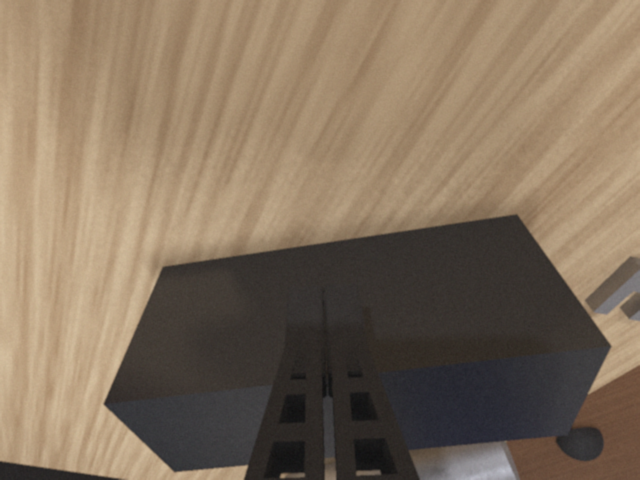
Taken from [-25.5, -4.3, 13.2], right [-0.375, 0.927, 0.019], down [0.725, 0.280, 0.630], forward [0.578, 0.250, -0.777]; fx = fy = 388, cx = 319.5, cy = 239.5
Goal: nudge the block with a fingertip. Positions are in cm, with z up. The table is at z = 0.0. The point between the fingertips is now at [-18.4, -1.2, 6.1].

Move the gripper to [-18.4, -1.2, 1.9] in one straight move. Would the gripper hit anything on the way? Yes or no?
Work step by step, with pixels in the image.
Path of the gripper's tip: [324, 297] to [320, 208]
Height above the table: 6.1 cm to 1.9 cm
Nothing is in the way.
Answer: No

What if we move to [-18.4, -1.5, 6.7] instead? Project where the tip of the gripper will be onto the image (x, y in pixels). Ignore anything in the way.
[312, 310]

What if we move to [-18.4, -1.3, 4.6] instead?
[319, 258]

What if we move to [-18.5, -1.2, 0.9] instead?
[321, 191]

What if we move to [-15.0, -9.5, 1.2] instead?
[72, 201]

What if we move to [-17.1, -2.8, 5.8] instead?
[250, 305]

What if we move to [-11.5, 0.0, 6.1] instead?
[282, 422]

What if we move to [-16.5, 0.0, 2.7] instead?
[331, 269]
